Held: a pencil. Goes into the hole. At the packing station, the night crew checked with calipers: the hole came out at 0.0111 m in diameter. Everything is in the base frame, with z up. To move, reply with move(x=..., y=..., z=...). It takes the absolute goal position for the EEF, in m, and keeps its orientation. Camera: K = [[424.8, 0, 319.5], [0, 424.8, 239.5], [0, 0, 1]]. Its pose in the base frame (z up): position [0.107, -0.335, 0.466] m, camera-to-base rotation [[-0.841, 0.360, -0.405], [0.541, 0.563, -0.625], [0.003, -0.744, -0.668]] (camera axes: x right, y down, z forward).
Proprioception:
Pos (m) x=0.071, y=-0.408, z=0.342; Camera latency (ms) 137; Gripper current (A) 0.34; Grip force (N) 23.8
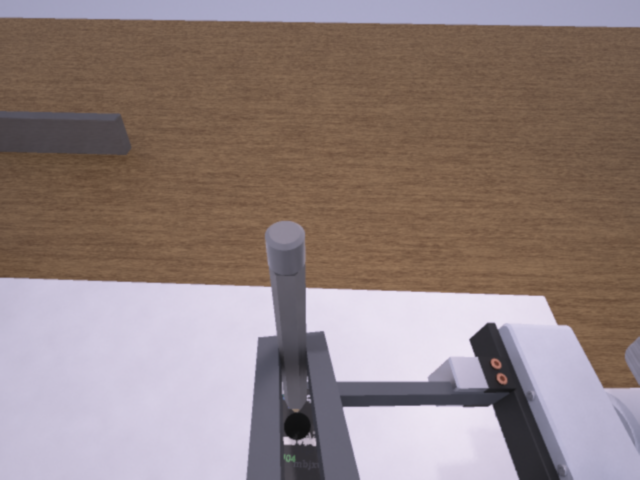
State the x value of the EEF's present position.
0.071 m

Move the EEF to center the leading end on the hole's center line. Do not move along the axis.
move(x=0.073, y=-0.404, z=0.341)

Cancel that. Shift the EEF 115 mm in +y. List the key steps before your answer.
Now at x=0.071, y=-0.408, z=0.342
Move by x=0.000, y=0.115, z=0.000
x: 0.071 + 0.000 = 0.071
y: -0.408 + 0.115 = -0.293
z: 0.342 + 0.000 = 0.342
So: move(x=0.071, y=-0.293, z=0.342)
